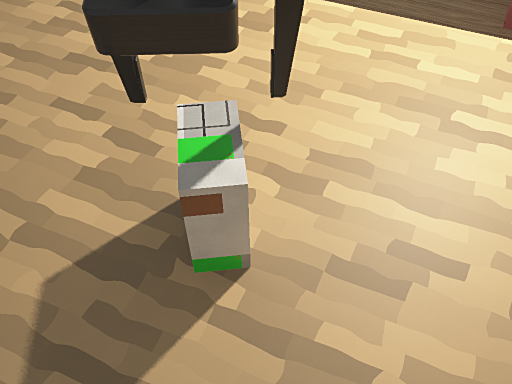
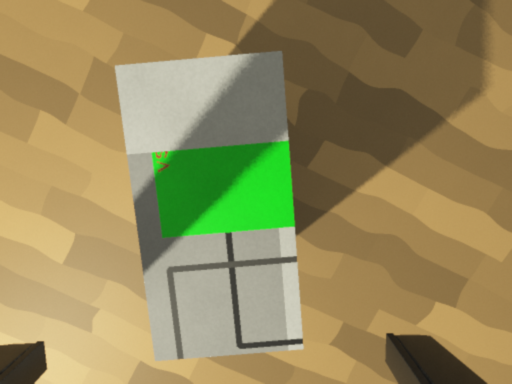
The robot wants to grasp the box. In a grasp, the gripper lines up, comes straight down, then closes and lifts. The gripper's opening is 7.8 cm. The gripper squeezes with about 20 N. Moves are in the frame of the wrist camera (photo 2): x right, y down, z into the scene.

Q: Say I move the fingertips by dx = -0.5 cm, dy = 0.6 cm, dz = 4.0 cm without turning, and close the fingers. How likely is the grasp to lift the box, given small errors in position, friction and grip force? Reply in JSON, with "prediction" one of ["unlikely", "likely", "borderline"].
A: {"prediction": "unlikely"}
